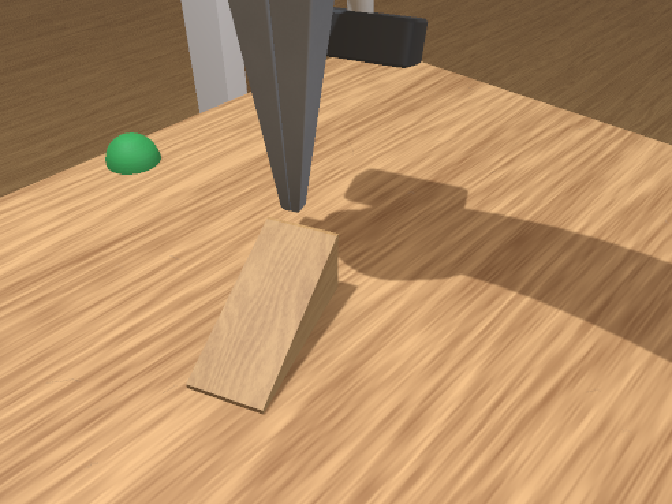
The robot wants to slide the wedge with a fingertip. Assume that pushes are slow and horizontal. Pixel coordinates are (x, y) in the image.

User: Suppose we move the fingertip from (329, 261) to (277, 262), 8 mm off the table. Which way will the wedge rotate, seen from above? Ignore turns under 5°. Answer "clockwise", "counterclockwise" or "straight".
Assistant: counterclockwise
